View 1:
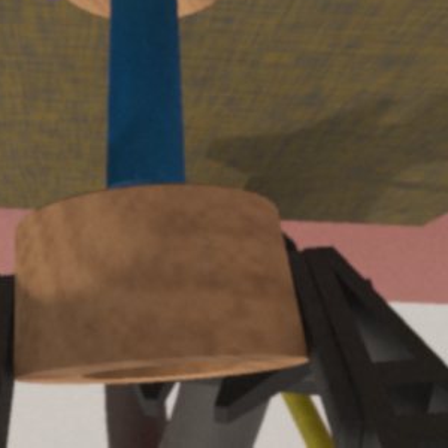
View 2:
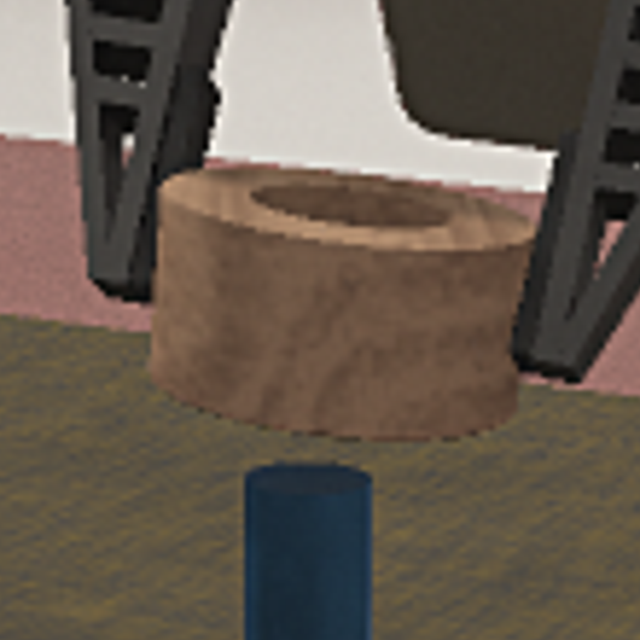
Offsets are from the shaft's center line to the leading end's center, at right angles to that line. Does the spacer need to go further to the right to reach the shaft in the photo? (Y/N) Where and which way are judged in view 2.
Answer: N
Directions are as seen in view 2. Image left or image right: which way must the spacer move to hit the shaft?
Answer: Image left
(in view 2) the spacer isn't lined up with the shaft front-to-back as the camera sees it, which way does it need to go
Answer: forward, toward the camera
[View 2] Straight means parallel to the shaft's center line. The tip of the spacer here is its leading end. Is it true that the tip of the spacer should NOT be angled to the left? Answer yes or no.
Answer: yes
